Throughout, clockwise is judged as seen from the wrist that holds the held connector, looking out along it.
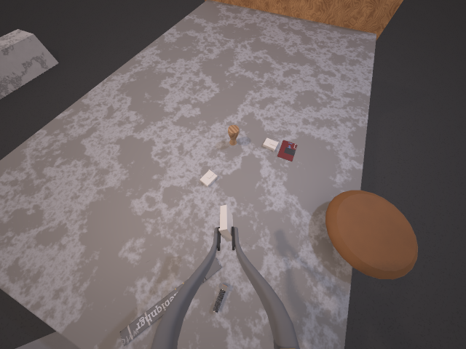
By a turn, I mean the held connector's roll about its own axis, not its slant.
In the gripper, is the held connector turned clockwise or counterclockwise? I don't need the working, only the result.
counterclockwise
